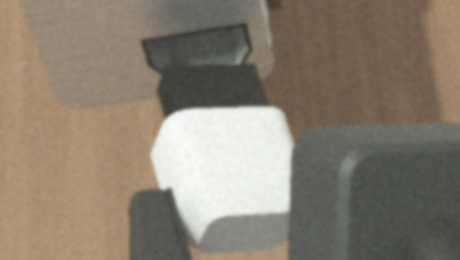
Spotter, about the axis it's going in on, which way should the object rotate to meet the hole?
Counterclockwise

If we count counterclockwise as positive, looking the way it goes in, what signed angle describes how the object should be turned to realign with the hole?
25°

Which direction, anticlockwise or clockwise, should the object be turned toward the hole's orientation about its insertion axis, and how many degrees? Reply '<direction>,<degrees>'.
anticlockwise,25

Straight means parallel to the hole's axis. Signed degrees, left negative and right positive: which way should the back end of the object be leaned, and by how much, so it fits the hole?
-9°
